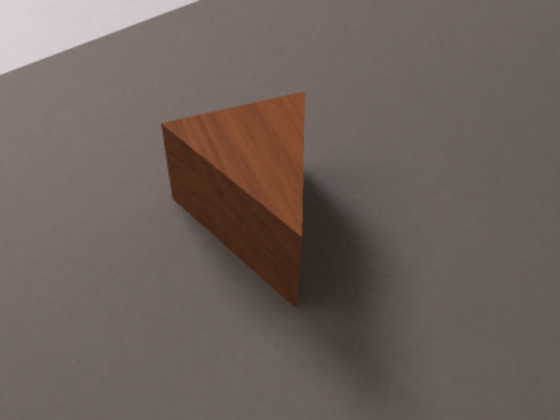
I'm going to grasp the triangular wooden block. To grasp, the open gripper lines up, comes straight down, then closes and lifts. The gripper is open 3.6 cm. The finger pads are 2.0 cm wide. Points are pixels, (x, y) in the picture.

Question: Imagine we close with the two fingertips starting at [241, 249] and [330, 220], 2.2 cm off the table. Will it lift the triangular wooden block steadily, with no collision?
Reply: Yes
